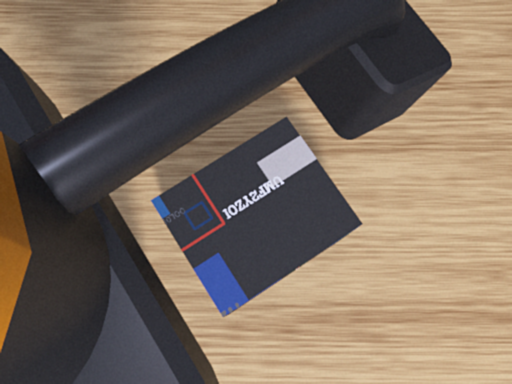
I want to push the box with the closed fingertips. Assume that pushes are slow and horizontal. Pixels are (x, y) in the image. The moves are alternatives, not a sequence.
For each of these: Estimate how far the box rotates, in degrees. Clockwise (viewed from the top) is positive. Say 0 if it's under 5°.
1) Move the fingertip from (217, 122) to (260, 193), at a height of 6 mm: 13
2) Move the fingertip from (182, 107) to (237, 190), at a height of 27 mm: 0
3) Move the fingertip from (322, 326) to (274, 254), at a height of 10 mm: 0
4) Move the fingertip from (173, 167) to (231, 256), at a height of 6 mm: -41
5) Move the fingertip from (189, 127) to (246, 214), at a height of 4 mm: 0
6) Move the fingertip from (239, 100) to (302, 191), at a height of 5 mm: 36
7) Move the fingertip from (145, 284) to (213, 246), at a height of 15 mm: 0
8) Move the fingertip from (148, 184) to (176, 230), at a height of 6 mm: -20
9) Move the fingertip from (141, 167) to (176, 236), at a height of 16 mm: -22
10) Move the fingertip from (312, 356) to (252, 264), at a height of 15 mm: 12
